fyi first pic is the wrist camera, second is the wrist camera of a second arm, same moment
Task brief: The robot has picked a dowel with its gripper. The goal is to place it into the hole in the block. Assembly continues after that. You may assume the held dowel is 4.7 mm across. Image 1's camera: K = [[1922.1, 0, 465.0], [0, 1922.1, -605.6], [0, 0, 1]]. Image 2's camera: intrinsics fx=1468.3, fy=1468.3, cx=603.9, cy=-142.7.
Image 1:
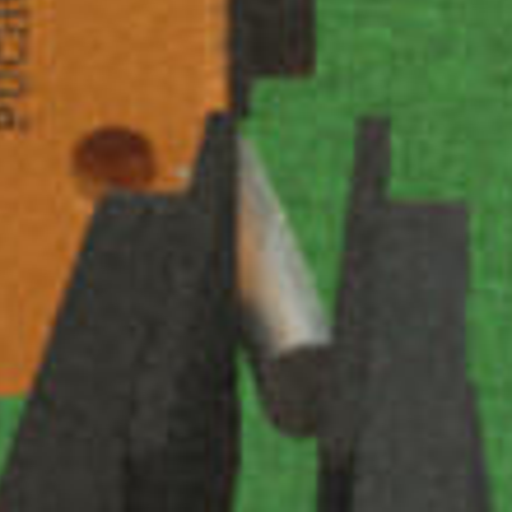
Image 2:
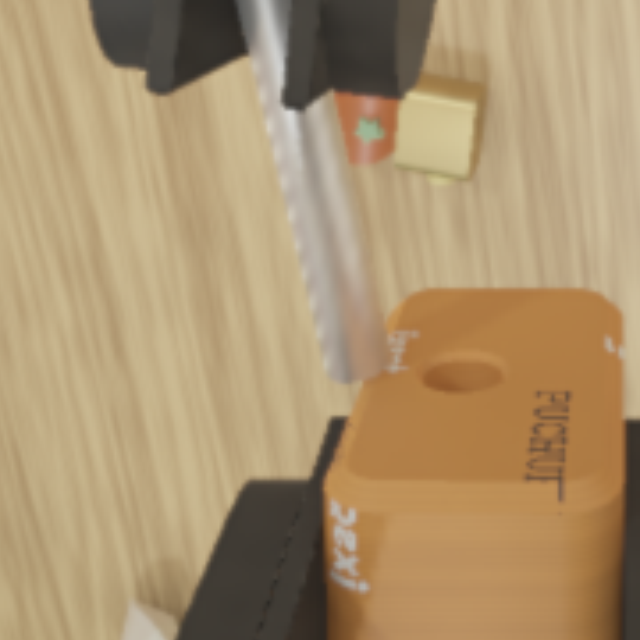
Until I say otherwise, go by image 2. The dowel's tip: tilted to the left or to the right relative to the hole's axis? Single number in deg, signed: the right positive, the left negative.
10
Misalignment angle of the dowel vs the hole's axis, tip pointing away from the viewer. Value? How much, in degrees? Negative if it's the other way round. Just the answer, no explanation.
8
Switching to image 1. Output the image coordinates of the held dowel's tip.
(223, 169)
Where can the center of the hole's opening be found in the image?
(112, 171)
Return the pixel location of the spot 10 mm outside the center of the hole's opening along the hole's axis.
(98, 258)
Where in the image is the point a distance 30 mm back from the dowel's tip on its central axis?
(302, 379)
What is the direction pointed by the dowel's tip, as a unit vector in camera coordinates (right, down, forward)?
[-0.25, 0.04, 0.97]
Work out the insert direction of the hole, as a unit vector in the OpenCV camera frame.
[-0.09, -0.12, 0.99]
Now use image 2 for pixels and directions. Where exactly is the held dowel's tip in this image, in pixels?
(359, 362)
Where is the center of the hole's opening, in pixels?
(462, 370)
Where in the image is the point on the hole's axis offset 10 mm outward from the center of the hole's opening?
(461, 233)
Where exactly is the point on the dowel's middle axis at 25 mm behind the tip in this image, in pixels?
(282, 33)
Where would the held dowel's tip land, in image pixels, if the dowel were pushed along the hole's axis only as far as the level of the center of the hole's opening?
(359, 371)
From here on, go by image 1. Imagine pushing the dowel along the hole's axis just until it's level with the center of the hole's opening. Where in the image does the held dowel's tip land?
(224, 164)
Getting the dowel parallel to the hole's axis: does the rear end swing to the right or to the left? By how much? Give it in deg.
left, 8°
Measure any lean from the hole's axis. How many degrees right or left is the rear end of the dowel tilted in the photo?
8° right.
